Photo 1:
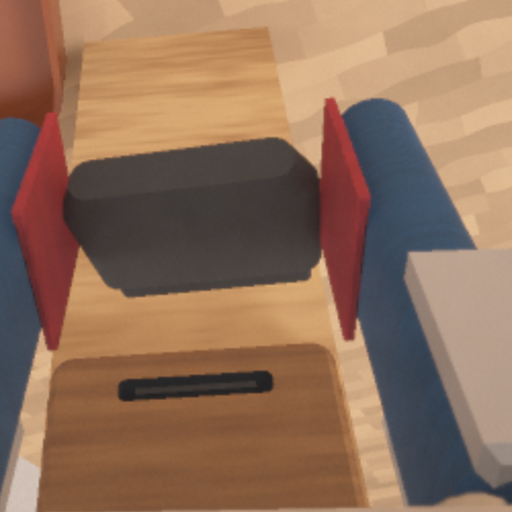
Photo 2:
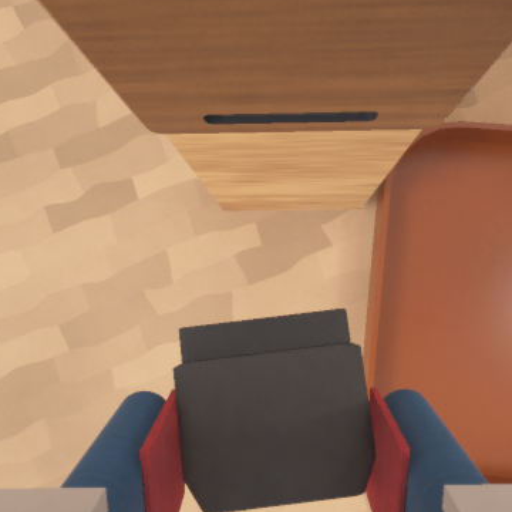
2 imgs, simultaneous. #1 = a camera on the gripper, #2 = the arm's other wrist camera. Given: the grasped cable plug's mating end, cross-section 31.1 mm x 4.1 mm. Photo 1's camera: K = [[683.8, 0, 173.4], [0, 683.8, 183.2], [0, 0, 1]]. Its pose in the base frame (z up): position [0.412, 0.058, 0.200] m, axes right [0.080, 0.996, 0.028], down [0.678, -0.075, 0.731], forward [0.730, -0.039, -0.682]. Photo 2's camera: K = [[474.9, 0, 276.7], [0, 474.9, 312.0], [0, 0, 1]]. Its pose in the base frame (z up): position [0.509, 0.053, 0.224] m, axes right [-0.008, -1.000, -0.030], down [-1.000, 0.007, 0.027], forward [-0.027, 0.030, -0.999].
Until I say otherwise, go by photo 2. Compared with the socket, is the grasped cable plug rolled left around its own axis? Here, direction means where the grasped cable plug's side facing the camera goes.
No
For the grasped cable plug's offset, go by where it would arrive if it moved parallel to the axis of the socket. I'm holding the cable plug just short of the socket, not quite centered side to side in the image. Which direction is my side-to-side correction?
Rightward.
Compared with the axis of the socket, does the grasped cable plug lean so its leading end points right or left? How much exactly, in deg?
Left, 6°
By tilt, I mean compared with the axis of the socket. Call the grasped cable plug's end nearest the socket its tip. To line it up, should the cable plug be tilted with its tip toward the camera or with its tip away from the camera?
Tilt it 10° with its tip toward the camera.
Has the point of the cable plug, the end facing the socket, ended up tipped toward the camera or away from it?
Away from it
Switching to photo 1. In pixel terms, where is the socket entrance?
(195, 385)
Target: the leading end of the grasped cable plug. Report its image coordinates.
(215, 278)
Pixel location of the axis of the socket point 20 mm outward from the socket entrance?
(188, 335)
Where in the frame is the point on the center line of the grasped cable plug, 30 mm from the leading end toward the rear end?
(182, 179)
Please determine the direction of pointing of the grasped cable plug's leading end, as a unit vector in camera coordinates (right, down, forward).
[0.19, 0.54, 0.82]
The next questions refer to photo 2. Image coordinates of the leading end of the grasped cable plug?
(262, 319)
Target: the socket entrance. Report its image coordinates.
(290, 118)
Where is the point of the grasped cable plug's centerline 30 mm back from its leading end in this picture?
(282, 485)
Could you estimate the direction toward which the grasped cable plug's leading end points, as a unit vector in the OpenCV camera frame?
[-0.12, -0.98, 0.14]
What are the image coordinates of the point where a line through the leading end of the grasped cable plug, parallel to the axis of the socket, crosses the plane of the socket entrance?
(260, 119)
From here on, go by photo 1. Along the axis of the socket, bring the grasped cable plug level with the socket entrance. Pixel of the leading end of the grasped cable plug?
(221, 383)
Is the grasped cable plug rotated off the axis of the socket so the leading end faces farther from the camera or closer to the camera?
Farther
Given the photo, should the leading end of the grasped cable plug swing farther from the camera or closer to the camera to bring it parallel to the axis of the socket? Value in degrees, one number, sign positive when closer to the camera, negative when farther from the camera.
9
